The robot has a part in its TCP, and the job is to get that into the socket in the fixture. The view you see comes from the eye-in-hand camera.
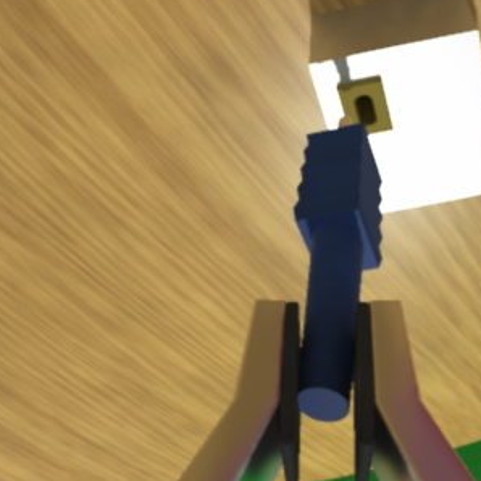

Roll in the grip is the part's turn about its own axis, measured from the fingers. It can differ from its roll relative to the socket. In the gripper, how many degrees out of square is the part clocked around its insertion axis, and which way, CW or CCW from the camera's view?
17° CCW

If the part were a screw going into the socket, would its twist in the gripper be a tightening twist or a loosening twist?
It would be a loosening twist of 17 degrees.

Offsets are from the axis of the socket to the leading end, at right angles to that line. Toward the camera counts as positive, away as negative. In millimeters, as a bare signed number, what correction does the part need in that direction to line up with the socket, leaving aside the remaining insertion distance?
-2

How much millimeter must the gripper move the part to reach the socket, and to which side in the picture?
5 mm to the right

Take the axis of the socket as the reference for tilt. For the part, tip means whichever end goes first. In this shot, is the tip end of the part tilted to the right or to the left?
It's tilted to the right.

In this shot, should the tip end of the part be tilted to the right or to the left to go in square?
It should be tilted to the left.

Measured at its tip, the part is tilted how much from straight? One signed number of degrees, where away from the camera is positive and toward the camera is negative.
+5°
